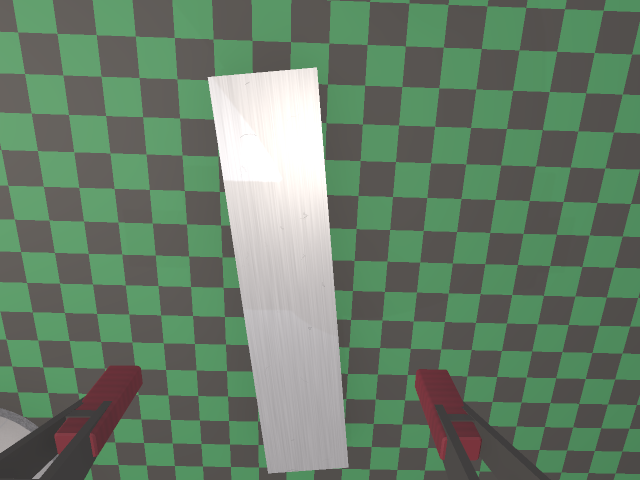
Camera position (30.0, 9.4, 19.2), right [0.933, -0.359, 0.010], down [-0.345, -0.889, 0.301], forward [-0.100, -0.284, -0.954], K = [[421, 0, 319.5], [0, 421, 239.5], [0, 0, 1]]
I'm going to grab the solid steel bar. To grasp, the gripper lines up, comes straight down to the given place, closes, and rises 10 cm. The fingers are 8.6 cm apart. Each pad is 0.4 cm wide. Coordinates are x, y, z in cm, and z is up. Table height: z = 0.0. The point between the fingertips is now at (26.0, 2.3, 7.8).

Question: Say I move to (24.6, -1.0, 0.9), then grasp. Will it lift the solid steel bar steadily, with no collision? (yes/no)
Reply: no

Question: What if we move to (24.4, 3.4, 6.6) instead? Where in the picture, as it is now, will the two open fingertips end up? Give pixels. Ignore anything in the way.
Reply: (97, 341) and (351, 344)

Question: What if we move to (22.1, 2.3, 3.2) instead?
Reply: (102, 338) and (303, 341)
